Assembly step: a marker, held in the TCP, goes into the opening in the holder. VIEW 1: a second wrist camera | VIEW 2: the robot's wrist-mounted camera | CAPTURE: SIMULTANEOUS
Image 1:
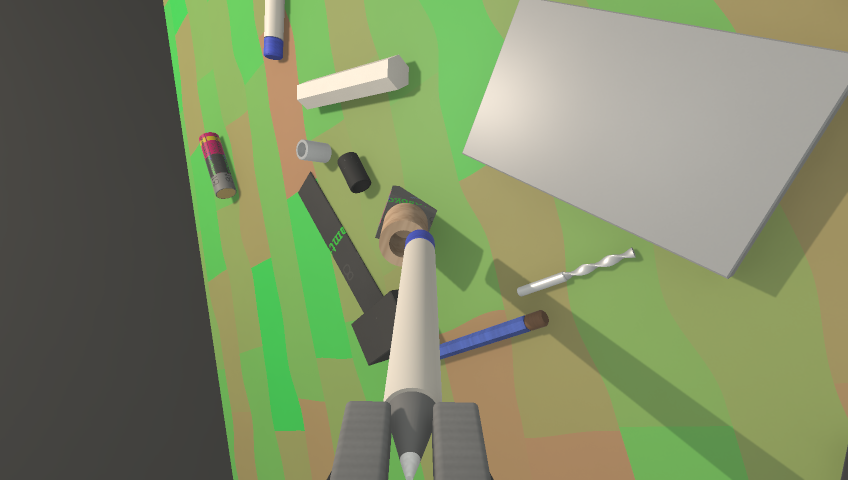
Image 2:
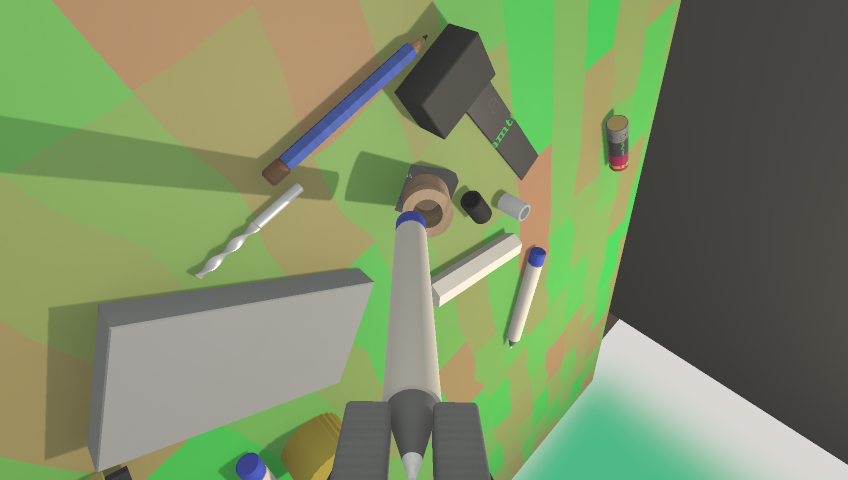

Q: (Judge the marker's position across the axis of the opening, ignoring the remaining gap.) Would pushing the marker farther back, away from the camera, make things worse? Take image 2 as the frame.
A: Yes

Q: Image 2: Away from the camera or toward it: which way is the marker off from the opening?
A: away

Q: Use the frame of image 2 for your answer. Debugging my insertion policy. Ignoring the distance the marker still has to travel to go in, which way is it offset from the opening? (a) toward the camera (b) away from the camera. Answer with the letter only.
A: b

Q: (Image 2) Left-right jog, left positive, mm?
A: -8.5 mm
